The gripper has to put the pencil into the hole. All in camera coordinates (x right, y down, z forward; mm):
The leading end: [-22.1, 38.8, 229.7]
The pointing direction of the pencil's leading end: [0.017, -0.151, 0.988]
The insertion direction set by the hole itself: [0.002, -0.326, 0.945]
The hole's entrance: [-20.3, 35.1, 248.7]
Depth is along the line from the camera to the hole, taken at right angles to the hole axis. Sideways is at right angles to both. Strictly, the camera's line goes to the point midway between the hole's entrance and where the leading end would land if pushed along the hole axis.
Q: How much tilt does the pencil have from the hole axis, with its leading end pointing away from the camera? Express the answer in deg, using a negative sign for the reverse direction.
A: 10

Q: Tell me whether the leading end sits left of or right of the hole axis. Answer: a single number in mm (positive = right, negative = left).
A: -2.2

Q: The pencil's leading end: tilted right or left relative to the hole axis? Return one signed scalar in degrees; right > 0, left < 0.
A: 3

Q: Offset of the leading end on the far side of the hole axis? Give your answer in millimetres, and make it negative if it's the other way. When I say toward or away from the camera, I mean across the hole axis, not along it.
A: -2.3
